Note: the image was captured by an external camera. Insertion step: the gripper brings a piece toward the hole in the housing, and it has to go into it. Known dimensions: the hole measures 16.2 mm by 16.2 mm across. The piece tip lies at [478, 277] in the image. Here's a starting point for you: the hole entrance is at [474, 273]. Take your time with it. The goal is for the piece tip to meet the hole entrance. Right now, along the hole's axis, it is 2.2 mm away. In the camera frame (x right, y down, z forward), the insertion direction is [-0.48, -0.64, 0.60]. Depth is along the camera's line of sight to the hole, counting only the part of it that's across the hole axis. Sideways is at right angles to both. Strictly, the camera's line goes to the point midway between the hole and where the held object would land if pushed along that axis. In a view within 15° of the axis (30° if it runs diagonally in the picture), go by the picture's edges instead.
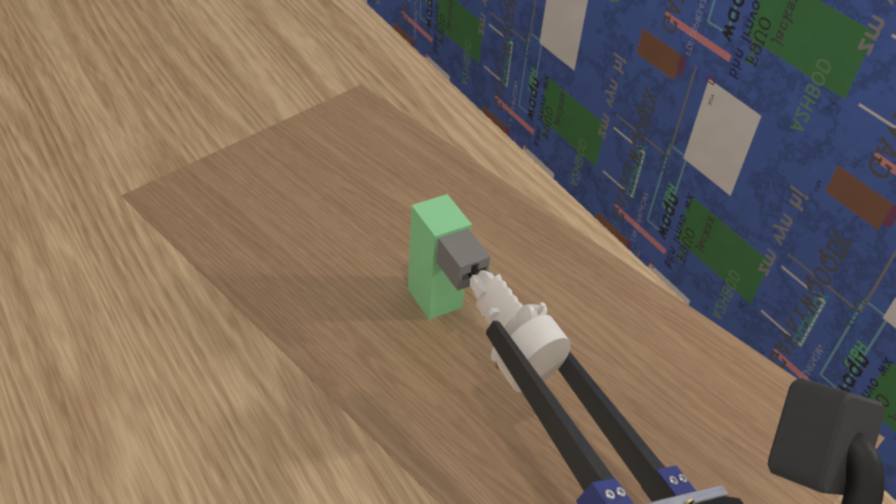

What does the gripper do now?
Roll the piece 26° anticlockwise, as seen from its rear end. Move the piece 1 mm to the left and 2 mm toward the viewer. Then push it straight in.

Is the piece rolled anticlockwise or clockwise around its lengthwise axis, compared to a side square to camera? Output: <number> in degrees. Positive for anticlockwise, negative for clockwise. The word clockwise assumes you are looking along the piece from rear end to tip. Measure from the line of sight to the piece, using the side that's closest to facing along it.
35

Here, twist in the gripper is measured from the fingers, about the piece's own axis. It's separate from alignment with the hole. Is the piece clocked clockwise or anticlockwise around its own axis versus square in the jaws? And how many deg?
0°
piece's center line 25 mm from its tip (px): [499, 307]
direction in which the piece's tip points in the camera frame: [-0.47, -0.66, 0.58]
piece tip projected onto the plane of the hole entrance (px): [476, 274]
